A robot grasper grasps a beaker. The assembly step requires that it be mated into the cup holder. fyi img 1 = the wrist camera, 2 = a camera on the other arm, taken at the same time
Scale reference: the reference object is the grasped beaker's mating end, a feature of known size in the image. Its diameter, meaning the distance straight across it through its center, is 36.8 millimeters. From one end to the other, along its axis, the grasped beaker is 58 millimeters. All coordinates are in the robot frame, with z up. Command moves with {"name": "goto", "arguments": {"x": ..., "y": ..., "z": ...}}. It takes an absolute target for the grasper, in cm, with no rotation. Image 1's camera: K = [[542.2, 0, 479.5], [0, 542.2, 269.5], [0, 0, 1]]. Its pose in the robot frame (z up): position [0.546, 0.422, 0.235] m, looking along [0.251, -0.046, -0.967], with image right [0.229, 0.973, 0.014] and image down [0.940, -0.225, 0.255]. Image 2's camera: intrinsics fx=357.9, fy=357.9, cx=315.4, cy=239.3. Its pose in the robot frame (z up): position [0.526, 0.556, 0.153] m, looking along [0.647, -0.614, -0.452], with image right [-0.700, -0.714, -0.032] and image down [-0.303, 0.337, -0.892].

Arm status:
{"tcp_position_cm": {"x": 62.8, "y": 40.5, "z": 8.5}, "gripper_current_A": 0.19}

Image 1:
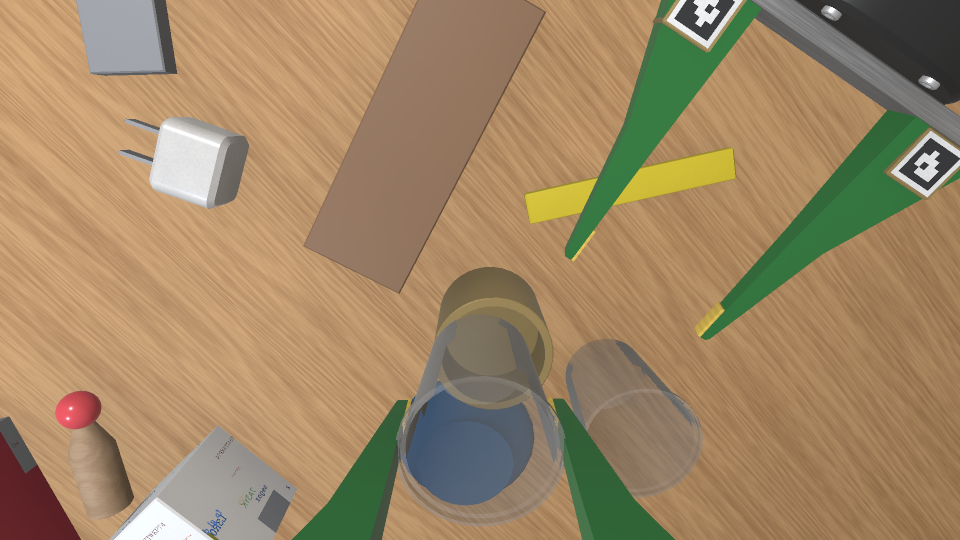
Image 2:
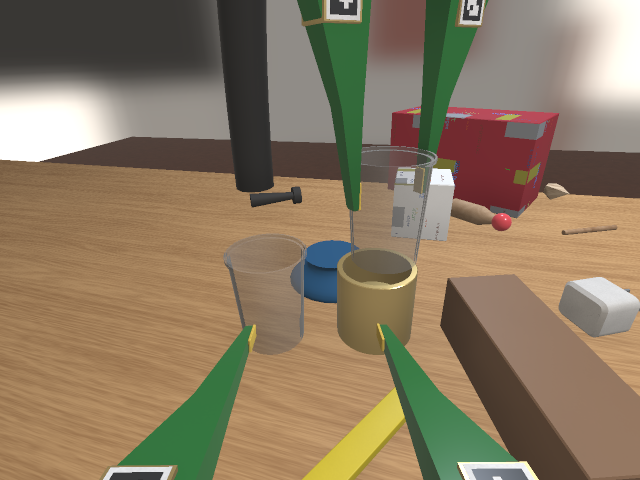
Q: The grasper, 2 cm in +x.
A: {"name": "goto", "arguments": {"x": 64.8, "y": 40.5, "z": 8.5}}

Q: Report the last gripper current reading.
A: 0.19 A
